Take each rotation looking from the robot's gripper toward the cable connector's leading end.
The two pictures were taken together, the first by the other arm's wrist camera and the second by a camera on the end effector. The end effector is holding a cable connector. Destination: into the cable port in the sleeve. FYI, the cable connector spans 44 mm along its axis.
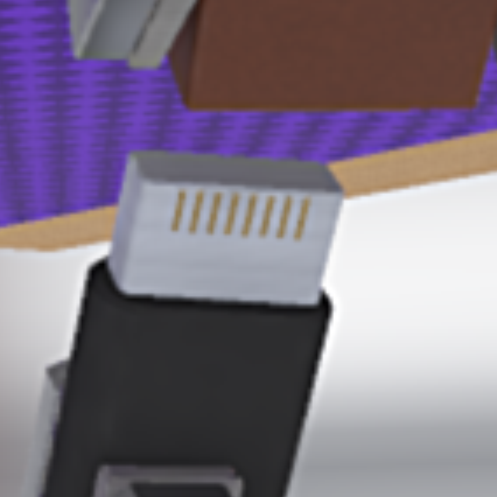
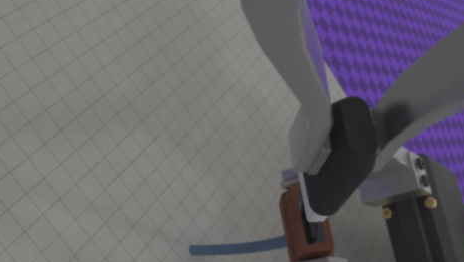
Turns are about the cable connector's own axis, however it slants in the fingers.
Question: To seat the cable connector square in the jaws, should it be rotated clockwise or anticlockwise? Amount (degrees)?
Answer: 3° clockwise
